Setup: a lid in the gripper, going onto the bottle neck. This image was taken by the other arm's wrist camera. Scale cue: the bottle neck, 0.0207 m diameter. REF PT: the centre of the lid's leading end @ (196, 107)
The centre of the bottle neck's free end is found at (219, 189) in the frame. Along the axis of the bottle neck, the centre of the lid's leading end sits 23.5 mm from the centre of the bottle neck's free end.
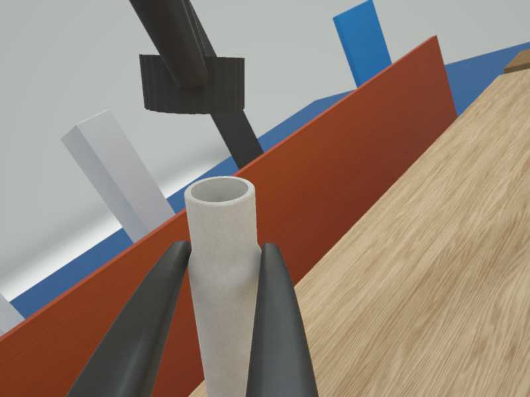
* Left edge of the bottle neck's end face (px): (185, 192)
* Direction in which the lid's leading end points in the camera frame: [-0.03, 0.93, 0.37]
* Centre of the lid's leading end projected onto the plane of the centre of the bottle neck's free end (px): (204, 185)
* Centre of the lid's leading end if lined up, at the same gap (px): (212, 108)
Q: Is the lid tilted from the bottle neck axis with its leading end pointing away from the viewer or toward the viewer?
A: Toward
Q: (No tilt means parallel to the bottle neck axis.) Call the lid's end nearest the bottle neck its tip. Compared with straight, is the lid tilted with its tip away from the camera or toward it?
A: It's tilted with its tip toward the camera.
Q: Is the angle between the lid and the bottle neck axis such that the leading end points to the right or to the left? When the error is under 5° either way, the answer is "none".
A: none
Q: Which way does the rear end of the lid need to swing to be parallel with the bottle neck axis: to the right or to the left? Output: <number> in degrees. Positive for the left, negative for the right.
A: 3
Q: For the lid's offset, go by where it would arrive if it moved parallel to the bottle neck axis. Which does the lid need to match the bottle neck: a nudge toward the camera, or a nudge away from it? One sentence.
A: It needs a nudge toward the camera.
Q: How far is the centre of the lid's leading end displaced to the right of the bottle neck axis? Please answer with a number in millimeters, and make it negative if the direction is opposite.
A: -4.3
